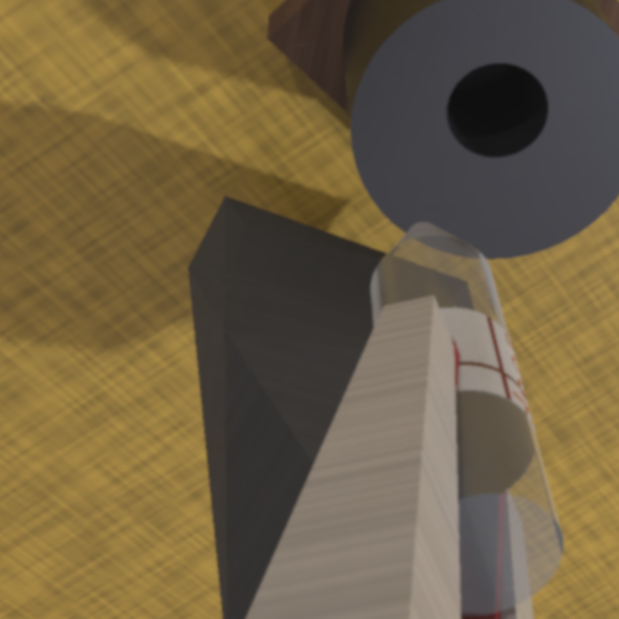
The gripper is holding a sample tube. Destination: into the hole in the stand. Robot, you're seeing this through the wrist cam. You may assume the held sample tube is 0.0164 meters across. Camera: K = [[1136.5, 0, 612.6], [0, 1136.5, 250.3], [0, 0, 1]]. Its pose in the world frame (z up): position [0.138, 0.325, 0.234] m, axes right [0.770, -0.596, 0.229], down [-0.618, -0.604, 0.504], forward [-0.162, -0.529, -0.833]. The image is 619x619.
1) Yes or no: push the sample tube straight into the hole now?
No. Shift the sample tube 16.3 mm right and 0.6 mm toward the camera. Then slide it straight in.
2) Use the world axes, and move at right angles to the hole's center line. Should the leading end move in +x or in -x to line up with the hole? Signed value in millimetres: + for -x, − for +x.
-14.7
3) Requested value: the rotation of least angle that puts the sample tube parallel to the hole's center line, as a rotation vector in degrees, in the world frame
[0, 0, 0]
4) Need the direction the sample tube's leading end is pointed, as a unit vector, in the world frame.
[0.00, 0.00, -1.00]
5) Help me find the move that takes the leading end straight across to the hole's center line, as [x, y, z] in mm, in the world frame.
[14.7, -7.2, 0.0]
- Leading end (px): (422, 234)
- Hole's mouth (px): (498, 111)
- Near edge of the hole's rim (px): (486, 64)
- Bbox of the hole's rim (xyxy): [446, 63, 548, 157]
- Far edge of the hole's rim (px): (508, 155)
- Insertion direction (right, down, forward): [-0.23, -0.50, 0.83]
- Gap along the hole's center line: 33.2 mm
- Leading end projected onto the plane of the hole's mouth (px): (405, 137)
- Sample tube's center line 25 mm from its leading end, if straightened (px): (440, 331)
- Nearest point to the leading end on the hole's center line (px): (530, 202)
